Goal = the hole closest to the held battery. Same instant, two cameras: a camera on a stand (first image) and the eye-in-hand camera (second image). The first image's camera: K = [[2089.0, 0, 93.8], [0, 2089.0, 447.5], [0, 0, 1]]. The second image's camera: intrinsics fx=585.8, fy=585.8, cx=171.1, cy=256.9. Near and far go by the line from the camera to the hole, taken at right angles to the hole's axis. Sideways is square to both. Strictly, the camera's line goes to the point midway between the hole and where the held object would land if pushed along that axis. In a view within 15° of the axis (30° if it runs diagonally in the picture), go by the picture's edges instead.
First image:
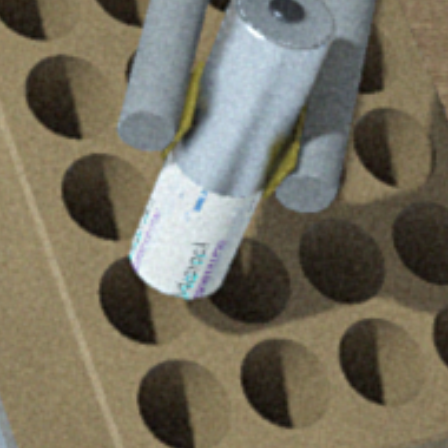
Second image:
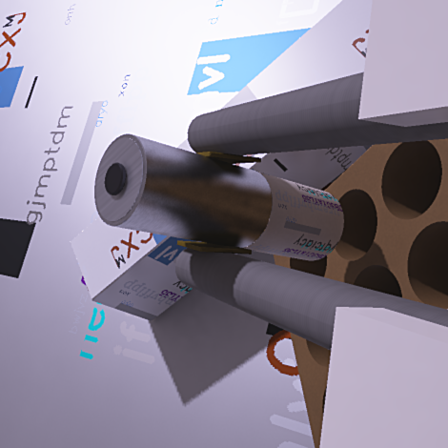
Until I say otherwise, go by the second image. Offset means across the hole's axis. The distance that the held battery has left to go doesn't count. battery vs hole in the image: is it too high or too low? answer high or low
low
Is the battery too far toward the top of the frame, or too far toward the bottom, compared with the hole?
Too far toward the bottom
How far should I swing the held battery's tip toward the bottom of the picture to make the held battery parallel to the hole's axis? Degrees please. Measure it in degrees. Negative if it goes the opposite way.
-6
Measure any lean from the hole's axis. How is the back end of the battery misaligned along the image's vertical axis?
Tilted up
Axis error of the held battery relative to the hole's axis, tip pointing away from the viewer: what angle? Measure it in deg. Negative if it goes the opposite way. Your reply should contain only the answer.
16
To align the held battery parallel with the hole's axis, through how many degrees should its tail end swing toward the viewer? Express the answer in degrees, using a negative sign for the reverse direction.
-16
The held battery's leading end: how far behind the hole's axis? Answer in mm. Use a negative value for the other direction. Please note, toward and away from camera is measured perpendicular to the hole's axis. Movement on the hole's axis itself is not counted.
-2.1
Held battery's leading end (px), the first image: x=176, y=263
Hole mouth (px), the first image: x=145, y=299
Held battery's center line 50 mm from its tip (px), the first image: x=251, y=90
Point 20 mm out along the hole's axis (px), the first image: x=177, y=260
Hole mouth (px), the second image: x=352, y=224
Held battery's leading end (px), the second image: x=314, y=225
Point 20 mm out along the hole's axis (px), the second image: x=297, y=220
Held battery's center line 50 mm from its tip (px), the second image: x=185, y=195
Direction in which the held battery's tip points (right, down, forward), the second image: [0.78, 0.11, 0.62]
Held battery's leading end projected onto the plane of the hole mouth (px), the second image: x=356, y=229
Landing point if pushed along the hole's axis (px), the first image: x=152, y=293
